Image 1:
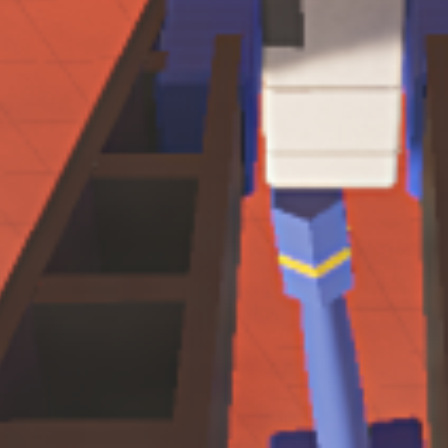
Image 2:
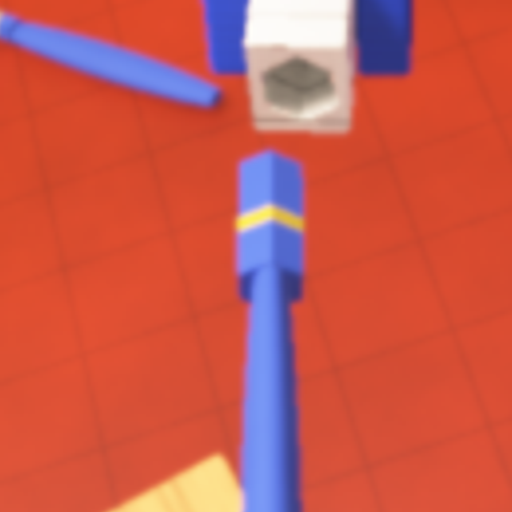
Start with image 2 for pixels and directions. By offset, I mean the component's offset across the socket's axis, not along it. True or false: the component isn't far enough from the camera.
False

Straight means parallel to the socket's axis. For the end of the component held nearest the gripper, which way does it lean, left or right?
right

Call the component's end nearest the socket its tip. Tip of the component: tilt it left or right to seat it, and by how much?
Right by 4°

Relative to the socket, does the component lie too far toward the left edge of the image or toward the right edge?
It lies too far toward the left edge.
